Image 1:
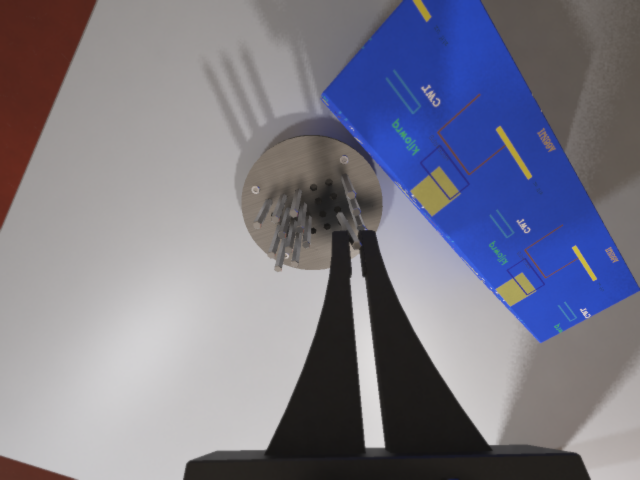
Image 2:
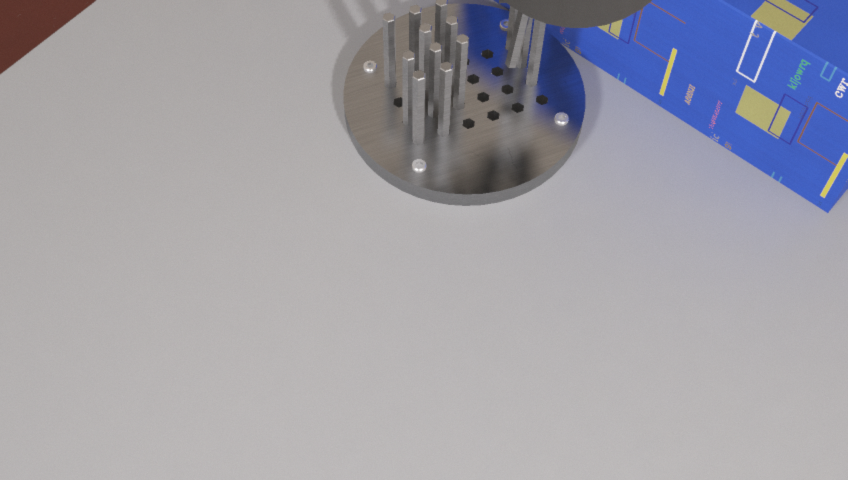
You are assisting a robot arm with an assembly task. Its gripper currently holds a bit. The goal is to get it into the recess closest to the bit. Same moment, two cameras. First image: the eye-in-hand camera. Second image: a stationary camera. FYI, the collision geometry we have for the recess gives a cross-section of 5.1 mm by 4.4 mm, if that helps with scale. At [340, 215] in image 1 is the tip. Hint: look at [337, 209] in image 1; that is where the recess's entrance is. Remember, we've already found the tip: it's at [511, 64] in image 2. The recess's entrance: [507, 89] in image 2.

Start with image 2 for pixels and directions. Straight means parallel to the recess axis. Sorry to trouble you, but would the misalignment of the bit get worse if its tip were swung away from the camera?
No
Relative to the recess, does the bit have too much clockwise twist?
Yes.
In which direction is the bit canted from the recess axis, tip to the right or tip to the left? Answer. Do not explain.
left
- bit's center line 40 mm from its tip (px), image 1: [355, 243]
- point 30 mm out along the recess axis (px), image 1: [341, 228]
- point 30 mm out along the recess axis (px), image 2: [513, 35]
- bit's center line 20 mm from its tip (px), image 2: [521, 25]
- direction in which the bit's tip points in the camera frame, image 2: [-0.11, 0.56, 0.82]
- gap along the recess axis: 13 mm
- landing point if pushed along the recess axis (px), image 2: [508, 87]
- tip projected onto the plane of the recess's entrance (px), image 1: [338, 208]
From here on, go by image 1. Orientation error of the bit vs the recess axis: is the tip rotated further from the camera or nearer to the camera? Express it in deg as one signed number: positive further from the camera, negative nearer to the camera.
1
